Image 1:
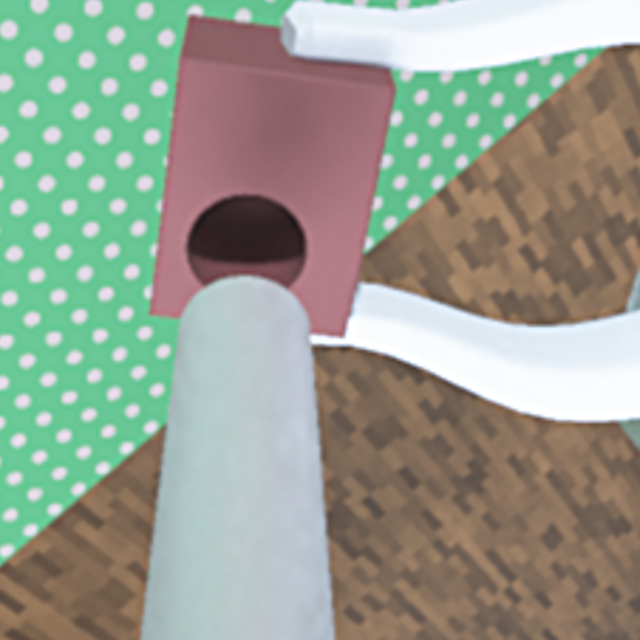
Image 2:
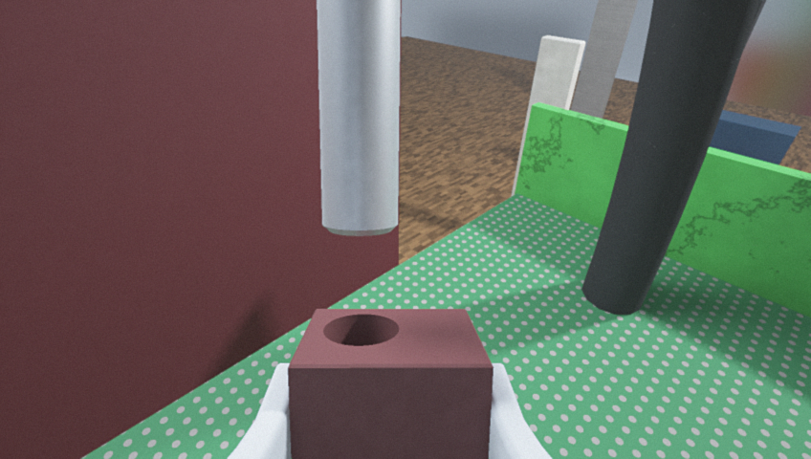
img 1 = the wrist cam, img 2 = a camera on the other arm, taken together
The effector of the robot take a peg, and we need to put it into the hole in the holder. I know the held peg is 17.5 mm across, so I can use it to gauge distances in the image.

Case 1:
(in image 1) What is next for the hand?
It's lined up and straight, so guide it straight in.
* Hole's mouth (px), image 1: (246, 249)
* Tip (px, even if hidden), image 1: (244, 329)
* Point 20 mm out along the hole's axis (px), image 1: (245, 312)
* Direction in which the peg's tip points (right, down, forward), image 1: [-0.01, -0.44, 0.90]
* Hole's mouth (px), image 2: (361, 328)
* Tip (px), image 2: (360, 229)
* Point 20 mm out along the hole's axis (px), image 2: (361, 249)
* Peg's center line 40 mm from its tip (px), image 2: (359, 48)
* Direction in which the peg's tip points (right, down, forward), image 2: [-0.01, 0.98, 0.18]
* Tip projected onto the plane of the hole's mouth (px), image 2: (361, 328)
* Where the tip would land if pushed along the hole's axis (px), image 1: (246, 250)
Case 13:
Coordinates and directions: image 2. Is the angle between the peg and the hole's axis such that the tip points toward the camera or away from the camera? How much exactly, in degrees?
0°
